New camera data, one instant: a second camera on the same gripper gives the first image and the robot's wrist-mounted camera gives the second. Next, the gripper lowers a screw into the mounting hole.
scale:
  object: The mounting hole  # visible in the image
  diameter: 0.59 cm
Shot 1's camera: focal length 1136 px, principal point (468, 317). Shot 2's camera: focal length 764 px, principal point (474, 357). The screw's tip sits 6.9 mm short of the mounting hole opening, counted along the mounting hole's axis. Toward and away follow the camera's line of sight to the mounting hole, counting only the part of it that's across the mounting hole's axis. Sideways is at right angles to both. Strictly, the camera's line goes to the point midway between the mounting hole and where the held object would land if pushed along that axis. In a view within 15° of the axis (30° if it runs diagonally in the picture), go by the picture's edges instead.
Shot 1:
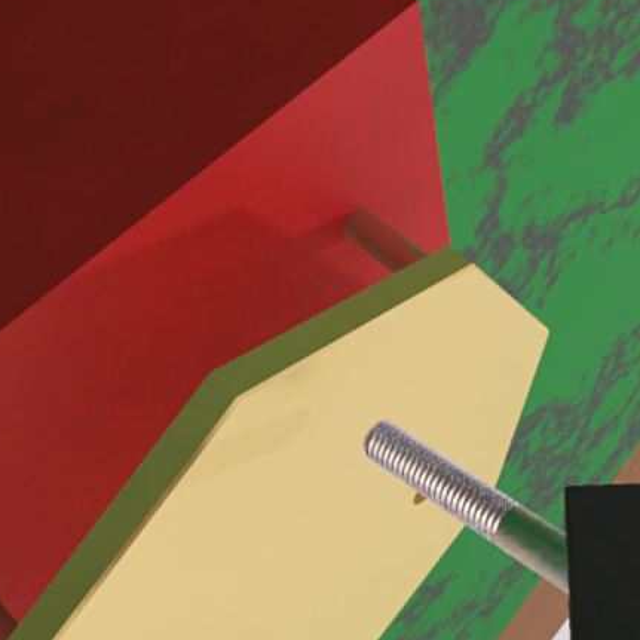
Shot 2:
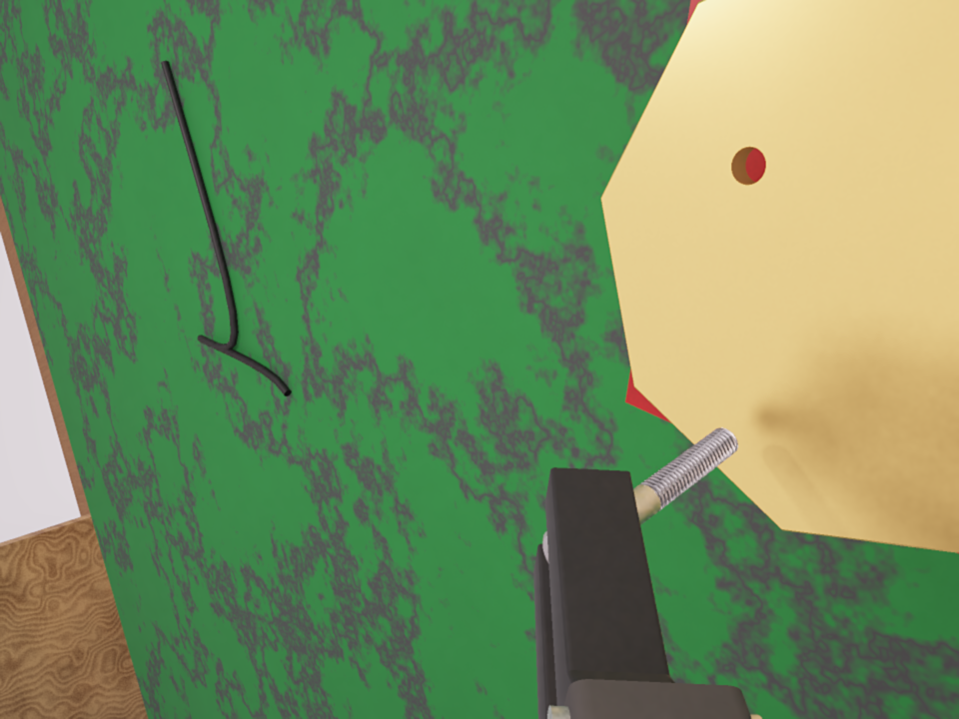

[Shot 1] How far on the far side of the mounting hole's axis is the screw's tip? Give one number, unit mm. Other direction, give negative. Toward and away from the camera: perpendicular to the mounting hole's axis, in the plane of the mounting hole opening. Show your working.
Shot 1: tip at (377, 438), mounting hole at (427, 489)
Shot 2: tip at (726, 440), mounting hole at (748, 165)
Let g be the gap along the axis, d the offset away from shot 1's camera, and s the offset downward in shot 1
s ≈ -0.7 mm
In shot 1 it looks -8.0 mm out along the axis: 0.94 g + 0.33 d = -8.0
In shot 2 it looks 43.8 mm across the axis (down is positive): -1.0 d + 0.01 s = 43.8
Solving: g = 6.9 mm, d = -43.8 mm
Answer: -43.8

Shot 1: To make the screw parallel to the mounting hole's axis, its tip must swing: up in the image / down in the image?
Up

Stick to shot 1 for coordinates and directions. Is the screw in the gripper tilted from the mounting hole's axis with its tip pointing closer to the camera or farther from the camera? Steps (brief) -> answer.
If it were straight, the screw would be seen about 67° from end-on
It's seen about 56° from end-on
Its back end leans 67 - 56 = 11° closer to the camera, so its tip points farther from the camera
Answer: Farther
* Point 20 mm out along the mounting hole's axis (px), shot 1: (527, 575)
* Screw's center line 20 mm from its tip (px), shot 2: (647, 499)
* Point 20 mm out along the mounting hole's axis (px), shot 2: (677, 173)
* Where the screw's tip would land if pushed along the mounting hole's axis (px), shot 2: (747, 428)
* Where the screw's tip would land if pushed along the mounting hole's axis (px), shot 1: (335, 402)
